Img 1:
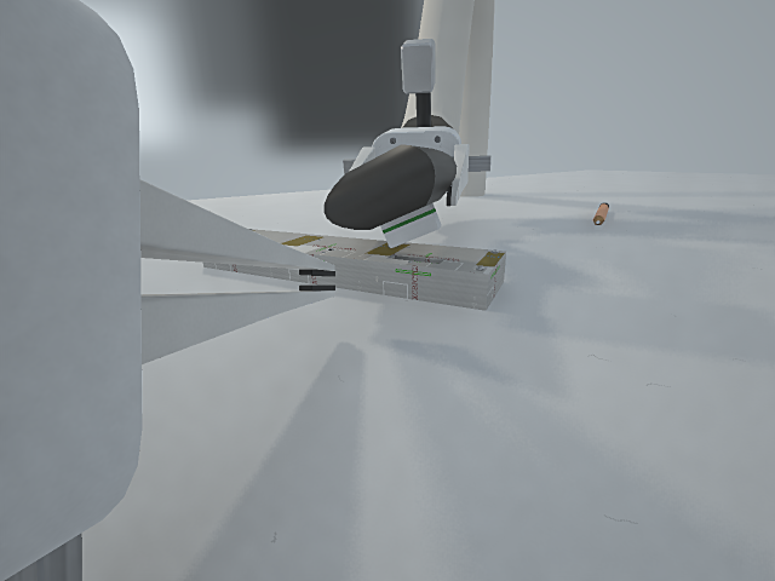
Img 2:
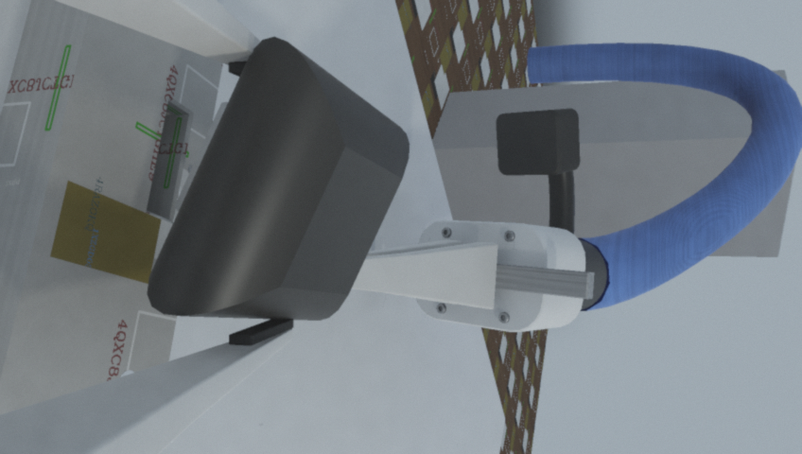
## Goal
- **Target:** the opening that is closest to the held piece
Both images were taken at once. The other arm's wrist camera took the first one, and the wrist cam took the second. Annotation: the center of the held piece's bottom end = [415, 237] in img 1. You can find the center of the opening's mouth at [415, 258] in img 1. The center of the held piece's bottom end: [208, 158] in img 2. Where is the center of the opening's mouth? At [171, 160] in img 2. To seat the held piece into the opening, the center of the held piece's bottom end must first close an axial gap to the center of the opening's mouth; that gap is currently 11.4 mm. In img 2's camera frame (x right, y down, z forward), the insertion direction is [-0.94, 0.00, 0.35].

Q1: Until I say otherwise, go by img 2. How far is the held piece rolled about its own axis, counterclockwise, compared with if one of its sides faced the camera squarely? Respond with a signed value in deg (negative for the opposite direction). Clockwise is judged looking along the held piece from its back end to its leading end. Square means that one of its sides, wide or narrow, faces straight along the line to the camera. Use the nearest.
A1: 4
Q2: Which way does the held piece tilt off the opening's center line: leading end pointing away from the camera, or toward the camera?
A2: away
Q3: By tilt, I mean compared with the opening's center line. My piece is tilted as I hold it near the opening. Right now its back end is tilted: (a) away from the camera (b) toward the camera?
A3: b
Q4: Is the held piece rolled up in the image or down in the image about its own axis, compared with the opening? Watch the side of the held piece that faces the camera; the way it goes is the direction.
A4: down
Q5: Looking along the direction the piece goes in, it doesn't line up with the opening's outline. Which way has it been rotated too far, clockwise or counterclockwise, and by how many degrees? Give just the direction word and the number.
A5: counterclockwise 8
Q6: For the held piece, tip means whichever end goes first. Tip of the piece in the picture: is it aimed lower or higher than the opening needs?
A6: higher
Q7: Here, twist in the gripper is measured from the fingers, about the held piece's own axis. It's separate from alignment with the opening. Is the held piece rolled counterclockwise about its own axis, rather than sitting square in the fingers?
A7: no
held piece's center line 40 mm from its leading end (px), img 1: [386, 166]
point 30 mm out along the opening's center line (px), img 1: [415, 202]
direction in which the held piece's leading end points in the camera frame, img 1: [0.39, 0.90, 0.18]
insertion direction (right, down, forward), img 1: [0.02, 0.94, 0.35]
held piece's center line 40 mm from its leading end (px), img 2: [334, 221]
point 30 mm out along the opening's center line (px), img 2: [273, 156]
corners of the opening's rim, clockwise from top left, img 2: [170, 100], [191, 114], [171, 220], [148, 210]
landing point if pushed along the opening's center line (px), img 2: [170, 159]
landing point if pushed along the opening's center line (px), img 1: [415, 258]
